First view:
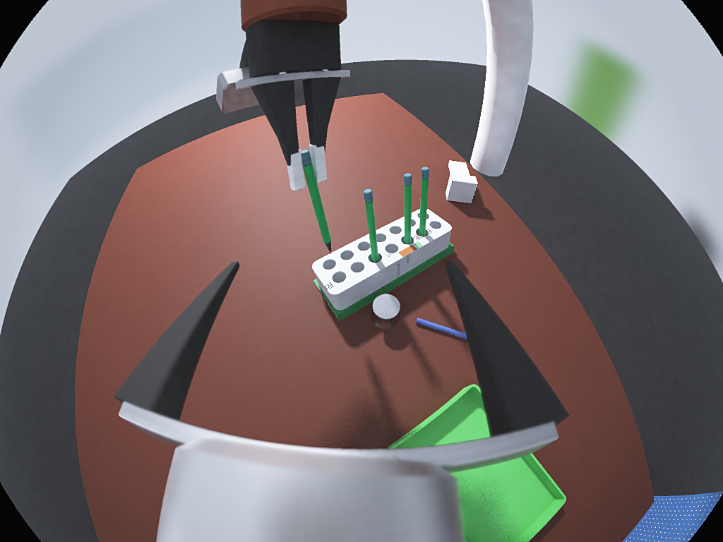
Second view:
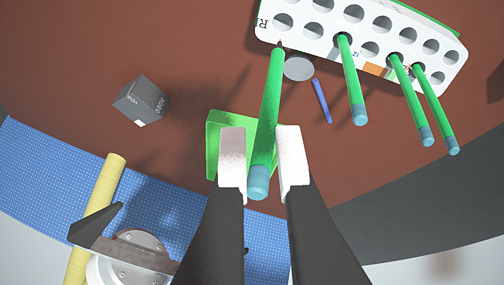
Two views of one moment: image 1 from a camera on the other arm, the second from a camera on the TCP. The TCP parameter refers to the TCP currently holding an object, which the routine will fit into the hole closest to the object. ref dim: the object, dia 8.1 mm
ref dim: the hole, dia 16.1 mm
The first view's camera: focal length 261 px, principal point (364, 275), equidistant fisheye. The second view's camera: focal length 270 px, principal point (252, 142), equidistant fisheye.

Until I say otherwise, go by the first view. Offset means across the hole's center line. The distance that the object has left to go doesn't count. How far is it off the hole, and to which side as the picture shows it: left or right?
1.5 mm to the left
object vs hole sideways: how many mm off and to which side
1.5 mm, left
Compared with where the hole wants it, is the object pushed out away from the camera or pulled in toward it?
Pushed out
